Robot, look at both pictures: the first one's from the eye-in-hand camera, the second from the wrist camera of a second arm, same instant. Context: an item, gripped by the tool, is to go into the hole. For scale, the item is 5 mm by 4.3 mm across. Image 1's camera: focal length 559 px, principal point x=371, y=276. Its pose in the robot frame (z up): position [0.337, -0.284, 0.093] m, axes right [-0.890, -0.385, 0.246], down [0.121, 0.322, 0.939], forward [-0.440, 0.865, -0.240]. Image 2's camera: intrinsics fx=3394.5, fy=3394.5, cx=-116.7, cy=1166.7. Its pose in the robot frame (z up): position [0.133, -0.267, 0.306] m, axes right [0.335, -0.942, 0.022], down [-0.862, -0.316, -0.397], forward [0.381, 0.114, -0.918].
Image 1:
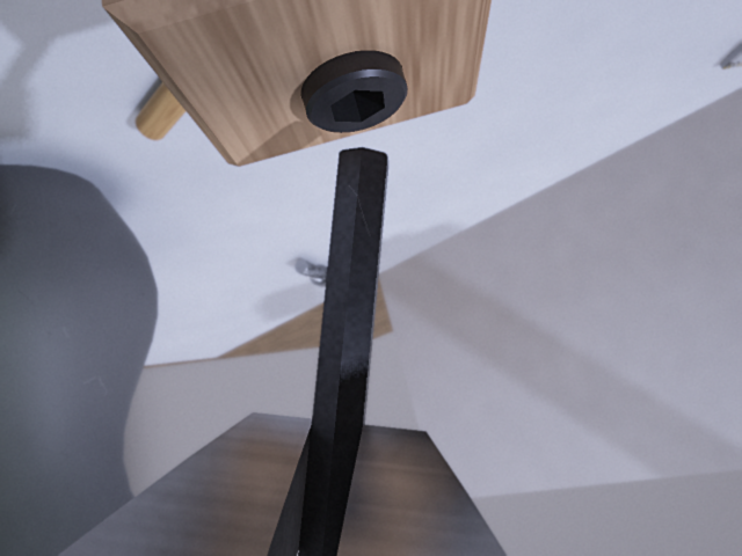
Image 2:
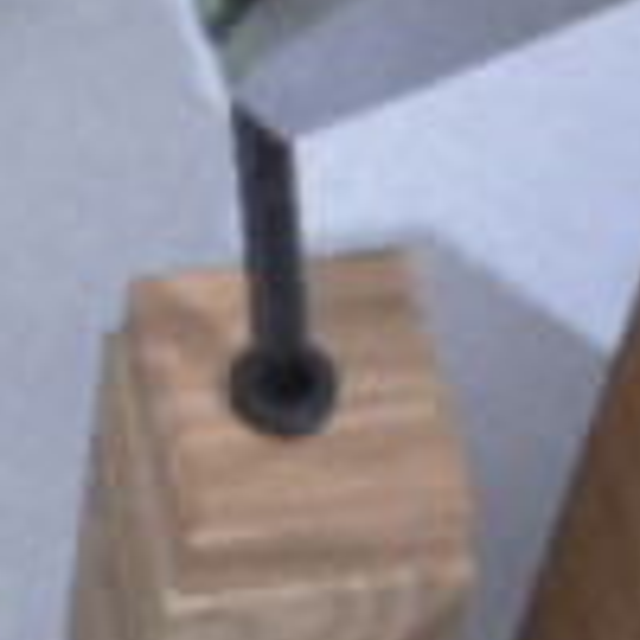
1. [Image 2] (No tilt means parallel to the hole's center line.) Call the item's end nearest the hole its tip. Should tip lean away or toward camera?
away
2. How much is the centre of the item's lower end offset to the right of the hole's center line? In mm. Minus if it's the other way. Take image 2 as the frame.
-0.9
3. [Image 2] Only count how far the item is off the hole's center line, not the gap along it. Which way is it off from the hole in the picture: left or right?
Left
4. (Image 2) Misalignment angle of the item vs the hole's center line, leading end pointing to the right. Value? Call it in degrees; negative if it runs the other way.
+14
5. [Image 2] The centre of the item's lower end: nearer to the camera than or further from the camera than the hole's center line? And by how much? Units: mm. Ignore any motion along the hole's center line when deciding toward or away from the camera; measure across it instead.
Further, 0.2 mm
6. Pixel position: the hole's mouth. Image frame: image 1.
x=358, y=106
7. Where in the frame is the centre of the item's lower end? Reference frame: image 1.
x=364, y=154
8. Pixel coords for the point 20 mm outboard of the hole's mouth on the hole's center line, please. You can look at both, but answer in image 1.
x=417, y=320
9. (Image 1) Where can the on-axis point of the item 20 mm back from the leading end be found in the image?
x=342, y=380
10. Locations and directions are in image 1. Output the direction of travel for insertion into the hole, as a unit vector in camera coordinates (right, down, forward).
[-0.25, -0.94, 0.24]
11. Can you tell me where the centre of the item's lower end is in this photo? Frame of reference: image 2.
x=280, y=343
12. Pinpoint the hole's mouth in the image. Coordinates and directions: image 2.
x=284, y=379
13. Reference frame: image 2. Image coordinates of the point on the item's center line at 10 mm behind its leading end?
x=272, y=241
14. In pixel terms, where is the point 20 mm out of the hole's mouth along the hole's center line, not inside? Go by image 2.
x=317, y=227
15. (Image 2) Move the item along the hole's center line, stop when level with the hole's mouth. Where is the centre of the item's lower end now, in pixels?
x=274, y=374
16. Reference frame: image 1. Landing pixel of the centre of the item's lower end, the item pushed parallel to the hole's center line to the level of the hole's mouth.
x=353, y=113
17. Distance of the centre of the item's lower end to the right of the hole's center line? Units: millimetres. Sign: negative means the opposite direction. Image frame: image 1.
-0.6
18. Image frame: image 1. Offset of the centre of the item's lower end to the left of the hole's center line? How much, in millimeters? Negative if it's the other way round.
+0.6
